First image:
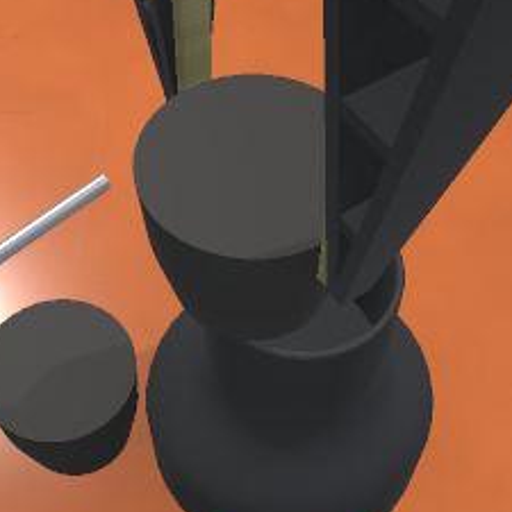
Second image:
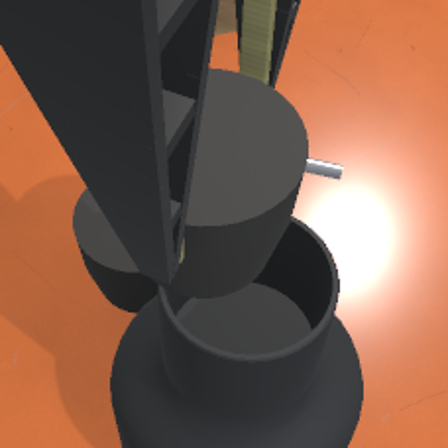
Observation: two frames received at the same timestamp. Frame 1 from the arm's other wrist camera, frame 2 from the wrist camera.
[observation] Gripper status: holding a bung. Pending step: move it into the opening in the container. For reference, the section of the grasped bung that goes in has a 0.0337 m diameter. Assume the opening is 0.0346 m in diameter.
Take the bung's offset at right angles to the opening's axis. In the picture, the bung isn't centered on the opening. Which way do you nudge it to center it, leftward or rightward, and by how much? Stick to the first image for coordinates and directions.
Rightward, 8.9 mm
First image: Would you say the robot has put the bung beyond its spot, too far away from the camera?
No
